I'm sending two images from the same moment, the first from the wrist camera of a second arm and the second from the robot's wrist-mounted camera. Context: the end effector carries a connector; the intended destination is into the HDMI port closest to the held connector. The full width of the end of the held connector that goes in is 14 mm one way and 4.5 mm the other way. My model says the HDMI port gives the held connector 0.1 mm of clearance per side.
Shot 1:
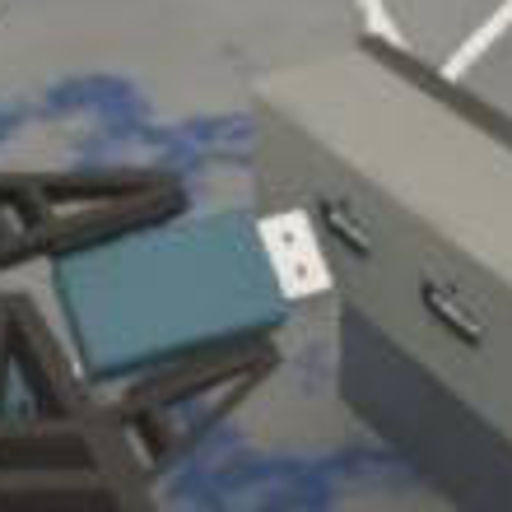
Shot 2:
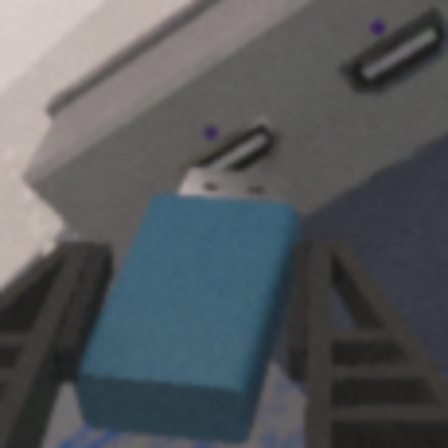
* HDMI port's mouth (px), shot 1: [344, 230]
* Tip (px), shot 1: [315, 252]
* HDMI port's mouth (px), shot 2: [233, 158]
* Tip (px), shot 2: [241, 182]
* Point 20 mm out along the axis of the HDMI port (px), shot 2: [212, 233]
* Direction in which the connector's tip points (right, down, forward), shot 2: [0.15, -0.67, 0.73]
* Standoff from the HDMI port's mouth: 6.8 mm
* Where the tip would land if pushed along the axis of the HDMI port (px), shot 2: [247, 158]
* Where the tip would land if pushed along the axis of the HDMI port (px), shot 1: [349, 240]

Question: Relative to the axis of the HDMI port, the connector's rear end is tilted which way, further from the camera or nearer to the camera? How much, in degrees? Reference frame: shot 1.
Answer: Further, 9 deg

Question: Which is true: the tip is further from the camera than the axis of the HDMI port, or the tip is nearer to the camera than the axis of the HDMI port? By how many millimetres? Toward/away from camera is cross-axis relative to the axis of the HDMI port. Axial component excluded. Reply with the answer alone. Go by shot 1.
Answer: Nearer, 0.6 mm

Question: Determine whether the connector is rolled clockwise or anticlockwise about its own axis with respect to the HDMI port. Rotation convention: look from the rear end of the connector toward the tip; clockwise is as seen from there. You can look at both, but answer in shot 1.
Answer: Clockwise

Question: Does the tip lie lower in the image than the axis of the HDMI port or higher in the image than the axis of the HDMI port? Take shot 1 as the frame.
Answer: Lower

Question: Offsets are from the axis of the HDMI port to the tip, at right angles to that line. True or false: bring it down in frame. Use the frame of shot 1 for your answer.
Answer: False

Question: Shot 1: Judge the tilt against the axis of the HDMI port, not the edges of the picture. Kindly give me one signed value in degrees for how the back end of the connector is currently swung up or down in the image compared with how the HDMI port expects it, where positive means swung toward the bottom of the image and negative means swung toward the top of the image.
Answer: -3°

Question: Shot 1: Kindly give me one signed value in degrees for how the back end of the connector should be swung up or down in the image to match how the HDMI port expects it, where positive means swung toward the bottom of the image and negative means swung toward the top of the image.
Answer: +3°
